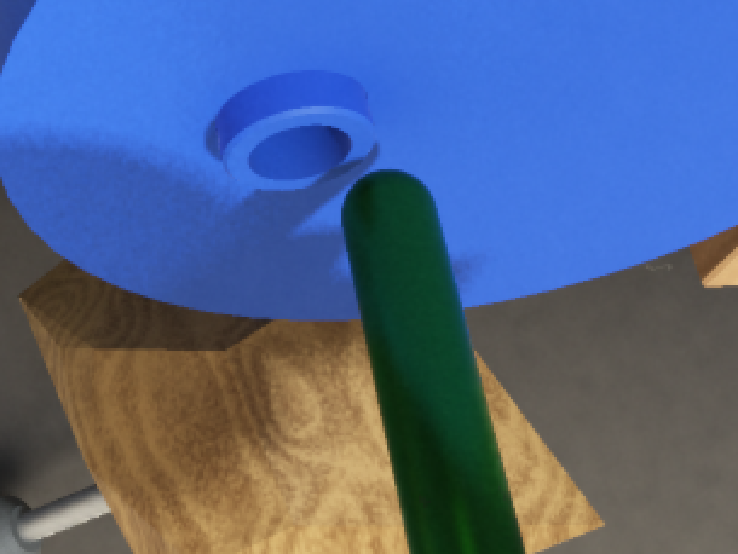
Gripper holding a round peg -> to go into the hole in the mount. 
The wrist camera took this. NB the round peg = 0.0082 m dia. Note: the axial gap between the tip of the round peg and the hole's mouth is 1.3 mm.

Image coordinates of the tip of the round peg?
x=380, y=179
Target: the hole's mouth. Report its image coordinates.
x=300, y=153
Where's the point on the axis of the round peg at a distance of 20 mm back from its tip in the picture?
x=426, y=379
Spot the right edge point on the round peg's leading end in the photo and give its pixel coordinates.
x=401, y=175
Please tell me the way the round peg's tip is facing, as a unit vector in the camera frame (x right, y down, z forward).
[-0.11, -0.78, 0.62]
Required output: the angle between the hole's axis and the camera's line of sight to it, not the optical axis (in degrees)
61
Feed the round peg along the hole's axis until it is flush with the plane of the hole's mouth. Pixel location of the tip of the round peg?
x=377, y=166
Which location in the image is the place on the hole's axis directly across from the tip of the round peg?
x=303, y=166
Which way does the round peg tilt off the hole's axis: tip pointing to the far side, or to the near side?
Far side
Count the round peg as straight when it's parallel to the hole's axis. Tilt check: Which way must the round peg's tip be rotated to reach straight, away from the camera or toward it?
The tip must be rotated 9° toward the camera.
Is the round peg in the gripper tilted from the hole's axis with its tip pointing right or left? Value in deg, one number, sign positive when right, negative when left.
1
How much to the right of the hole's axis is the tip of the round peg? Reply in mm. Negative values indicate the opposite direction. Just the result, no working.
6
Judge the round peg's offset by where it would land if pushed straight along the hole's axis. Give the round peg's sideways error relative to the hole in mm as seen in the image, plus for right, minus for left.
+6 mm
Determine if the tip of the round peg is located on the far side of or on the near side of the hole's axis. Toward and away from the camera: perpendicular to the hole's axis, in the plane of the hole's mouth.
Far side
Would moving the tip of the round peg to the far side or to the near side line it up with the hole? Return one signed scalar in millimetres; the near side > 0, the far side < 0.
5
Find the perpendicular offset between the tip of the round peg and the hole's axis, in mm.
8
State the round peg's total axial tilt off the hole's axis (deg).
9
